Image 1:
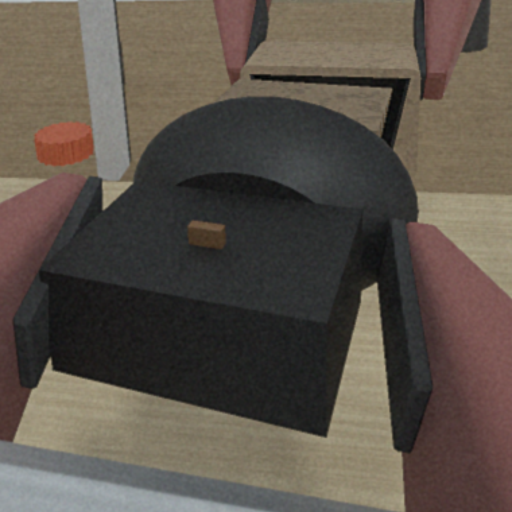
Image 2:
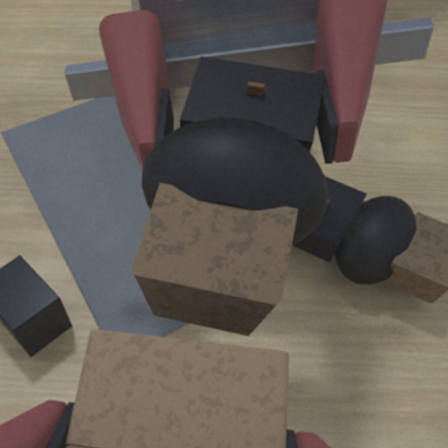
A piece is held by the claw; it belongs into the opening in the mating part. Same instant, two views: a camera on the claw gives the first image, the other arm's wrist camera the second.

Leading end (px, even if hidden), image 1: (314, 124)
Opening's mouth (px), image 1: (327, 122)
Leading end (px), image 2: (202, 309)
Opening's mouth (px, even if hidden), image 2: (187, 362)
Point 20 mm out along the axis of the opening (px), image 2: (197, 285)
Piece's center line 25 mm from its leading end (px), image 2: (224, 221)
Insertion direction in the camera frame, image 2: [-0.13, 0.90, -0.41]
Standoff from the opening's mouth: 11.9 mm
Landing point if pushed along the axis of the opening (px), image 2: (196, 357)
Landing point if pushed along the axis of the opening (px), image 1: (319, 106)
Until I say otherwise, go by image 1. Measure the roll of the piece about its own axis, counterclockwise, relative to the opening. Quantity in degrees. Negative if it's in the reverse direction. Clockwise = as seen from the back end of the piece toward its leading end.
0
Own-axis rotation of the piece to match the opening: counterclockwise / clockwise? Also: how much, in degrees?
0 deg
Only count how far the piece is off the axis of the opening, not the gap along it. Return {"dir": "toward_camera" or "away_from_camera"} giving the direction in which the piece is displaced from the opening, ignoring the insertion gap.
{"dir": "toward_camera"}
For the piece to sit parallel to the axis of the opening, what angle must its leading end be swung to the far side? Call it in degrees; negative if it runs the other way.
2
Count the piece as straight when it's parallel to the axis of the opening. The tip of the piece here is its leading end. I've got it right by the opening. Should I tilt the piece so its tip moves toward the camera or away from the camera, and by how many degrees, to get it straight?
Tip away from the camera, 2°
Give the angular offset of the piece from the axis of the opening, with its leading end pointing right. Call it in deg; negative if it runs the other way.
6
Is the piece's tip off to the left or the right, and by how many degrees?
The right, 6°
